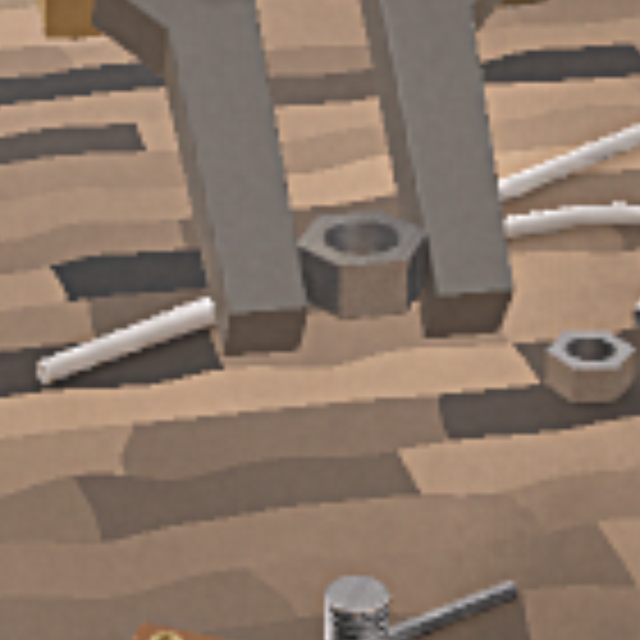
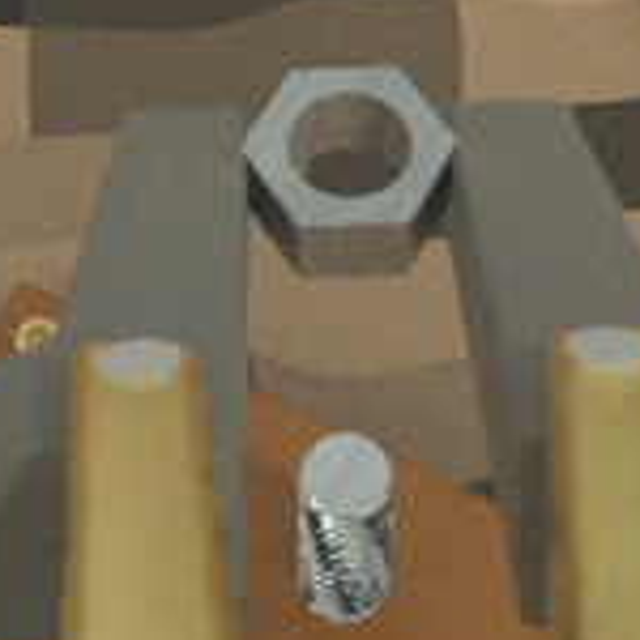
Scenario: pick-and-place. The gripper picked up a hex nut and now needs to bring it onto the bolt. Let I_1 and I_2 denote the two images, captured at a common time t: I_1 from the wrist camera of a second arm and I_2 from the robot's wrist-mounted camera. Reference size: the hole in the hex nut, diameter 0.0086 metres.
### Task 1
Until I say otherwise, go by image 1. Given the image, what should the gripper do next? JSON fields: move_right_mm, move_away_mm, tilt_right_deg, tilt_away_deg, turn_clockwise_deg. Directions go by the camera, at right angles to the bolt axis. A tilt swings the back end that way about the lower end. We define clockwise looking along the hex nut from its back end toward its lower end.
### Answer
{"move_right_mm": -0.1, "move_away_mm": 0.2, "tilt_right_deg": 0, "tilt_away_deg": 0, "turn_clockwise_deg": 0}
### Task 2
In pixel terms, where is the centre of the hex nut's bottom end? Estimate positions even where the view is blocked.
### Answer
(361, 292)
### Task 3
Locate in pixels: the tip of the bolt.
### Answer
(357, 592)
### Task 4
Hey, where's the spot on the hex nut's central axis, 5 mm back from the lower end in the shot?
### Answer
(361, 252)
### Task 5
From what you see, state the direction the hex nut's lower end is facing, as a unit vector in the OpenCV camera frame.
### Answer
[0.03, 0.88, 0.48]
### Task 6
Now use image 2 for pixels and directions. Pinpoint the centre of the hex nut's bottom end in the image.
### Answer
(348, 199)
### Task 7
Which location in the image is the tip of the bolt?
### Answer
(346, 473)
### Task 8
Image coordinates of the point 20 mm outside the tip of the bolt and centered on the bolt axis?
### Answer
(347, 349)
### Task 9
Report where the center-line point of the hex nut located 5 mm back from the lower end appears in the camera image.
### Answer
(349, 159)
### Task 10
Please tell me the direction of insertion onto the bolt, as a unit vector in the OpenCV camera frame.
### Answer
[0.00, 0.68, 0.73]
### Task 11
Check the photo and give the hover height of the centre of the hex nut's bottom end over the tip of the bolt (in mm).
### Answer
40.3 mm
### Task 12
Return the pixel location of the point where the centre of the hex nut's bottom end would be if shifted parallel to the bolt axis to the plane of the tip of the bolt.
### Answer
(345, 471)
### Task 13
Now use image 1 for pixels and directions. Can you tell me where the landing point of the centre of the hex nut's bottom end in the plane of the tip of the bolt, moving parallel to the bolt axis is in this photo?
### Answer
(357, 593)
